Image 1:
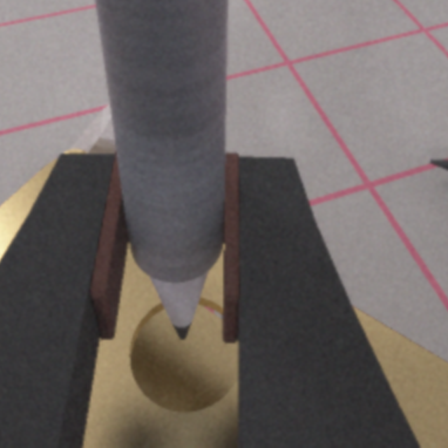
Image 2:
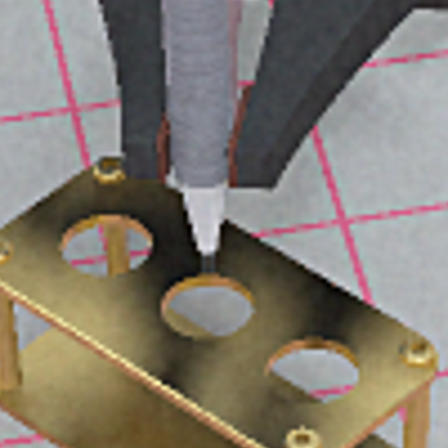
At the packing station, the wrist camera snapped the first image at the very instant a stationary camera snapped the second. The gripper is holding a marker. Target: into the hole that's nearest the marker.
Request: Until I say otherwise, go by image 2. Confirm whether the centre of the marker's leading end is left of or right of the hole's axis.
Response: right
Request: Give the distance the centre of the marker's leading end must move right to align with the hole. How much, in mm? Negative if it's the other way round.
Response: -0.6
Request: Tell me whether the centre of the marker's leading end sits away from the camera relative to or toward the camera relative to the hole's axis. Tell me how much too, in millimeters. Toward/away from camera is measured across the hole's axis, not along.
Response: away, 1.4 mm
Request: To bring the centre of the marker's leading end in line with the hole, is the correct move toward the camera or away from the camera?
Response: toward
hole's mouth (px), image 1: (186, 350)
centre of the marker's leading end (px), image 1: (182, 336)
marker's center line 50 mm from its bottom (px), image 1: (168, 107)
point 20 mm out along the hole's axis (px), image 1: (183, 284)
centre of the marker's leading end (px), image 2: (208, 272)
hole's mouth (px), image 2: (207, 306)
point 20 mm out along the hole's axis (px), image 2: (203, 229)
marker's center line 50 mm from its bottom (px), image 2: (198, 66)
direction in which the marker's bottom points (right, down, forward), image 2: [0.05, 0.60, 0.80]
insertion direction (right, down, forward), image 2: [0.05, 0.60, 0.80]
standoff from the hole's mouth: 7.7 mm
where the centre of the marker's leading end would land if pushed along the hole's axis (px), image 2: (210, 302)
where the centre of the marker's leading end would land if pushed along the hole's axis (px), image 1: (184, 359)
